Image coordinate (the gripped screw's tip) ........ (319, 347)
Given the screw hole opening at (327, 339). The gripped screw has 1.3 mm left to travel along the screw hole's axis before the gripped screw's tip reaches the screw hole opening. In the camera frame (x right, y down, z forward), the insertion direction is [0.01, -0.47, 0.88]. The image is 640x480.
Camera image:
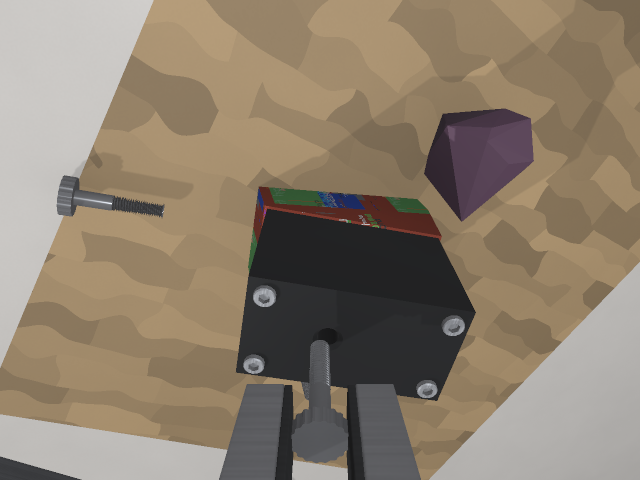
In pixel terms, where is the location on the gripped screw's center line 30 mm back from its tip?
(319, 425)
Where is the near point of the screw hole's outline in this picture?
(327, 330)
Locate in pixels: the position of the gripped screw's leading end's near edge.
(319, 339)
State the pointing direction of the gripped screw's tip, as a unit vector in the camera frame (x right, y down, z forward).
[0.00, -0.43, 0.90]
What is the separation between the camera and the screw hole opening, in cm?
14.0 cm
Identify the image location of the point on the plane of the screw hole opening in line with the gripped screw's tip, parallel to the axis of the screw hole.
(319, 344)
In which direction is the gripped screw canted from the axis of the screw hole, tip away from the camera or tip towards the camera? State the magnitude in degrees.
Away, 2°
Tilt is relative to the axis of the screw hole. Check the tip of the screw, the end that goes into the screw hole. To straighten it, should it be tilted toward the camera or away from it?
Toward the camera
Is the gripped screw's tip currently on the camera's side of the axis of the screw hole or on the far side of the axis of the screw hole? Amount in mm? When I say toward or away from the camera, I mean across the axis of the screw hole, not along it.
Far side, 2.0 mm
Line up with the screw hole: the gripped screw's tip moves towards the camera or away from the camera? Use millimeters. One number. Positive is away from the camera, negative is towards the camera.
-2.0
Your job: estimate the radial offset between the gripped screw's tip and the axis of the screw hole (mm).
3.1 mm
